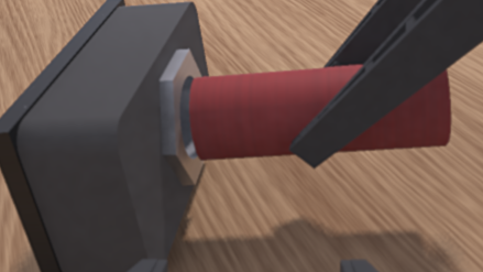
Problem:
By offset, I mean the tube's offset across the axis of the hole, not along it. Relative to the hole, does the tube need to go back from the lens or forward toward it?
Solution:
Back from the lens, 3 mm.

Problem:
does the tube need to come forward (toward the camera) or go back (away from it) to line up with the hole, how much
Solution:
back, 3 mm

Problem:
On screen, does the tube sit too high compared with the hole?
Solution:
No

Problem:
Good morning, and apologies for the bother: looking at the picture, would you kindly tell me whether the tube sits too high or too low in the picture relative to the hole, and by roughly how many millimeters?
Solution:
Too low, by 1 mm

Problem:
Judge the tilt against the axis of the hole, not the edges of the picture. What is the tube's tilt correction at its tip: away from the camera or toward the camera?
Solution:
The tip needs 2.2° away from the camera.

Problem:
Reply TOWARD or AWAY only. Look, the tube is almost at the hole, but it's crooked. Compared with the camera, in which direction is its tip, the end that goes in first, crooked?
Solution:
TOWARD

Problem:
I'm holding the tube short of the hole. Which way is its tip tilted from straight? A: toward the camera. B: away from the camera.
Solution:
A
